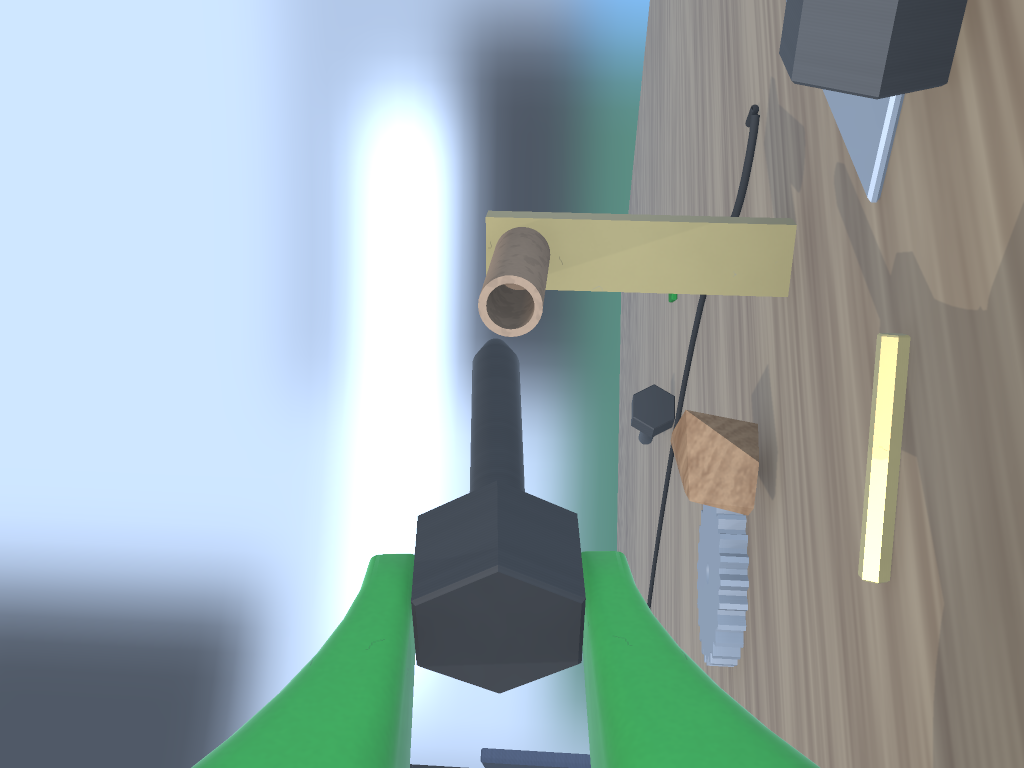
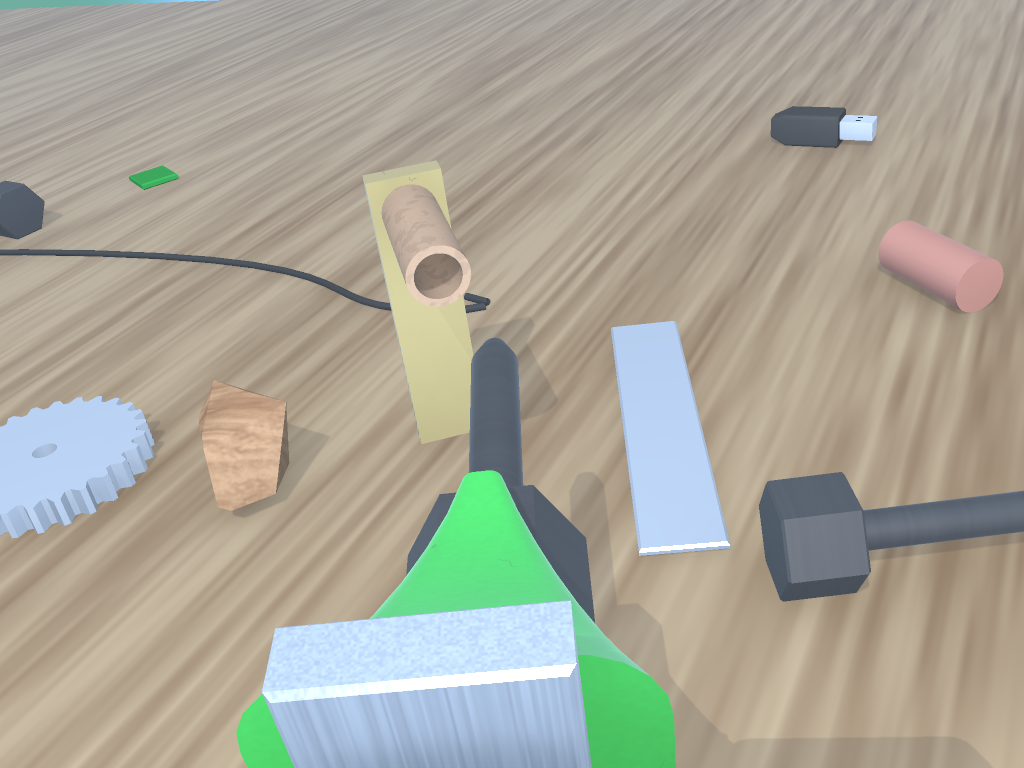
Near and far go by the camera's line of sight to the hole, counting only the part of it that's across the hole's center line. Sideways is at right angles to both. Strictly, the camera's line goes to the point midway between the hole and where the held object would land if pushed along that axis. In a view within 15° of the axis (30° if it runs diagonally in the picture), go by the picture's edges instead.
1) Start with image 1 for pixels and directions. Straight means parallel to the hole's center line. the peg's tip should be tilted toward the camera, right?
no
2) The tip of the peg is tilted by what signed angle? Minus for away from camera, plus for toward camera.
+11.8°
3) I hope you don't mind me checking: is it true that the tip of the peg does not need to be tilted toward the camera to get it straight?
Yes
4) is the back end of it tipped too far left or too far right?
right
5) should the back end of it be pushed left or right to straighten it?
left
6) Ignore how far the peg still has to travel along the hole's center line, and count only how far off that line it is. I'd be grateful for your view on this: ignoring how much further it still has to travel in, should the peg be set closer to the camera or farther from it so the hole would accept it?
farther
